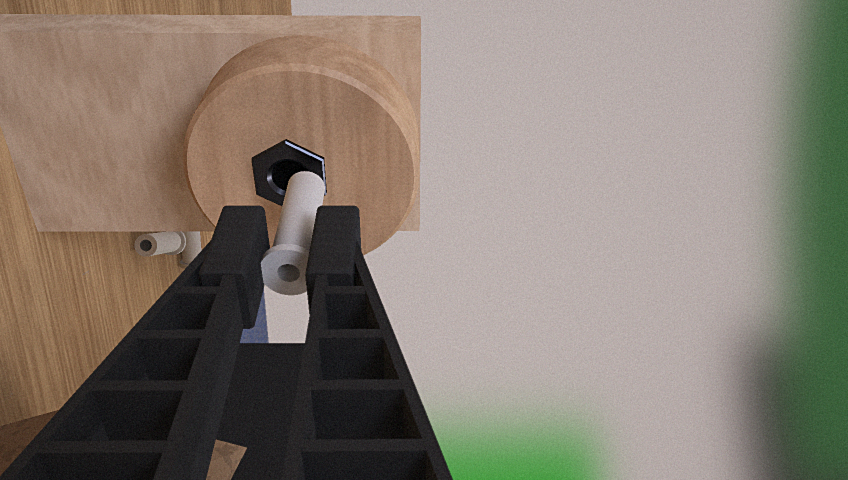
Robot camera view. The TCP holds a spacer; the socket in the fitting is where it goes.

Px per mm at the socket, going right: 4.1
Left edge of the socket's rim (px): (271, 173)
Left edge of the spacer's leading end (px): (288, 182)
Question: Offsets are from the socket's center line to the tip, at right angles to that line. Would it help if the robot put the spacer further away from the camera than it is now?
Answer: Yes
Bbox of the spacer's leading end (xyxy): [287, 171, 324, 202]
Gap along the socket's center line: 8.1 mm
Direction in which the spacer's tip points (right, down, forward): [-0.02, -0.59, 0.81]
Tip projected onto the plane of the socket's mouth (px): (310, 169)
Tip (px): (306, 187)
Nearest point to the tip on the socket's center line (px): (284, 195)
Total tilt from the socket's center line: 0°
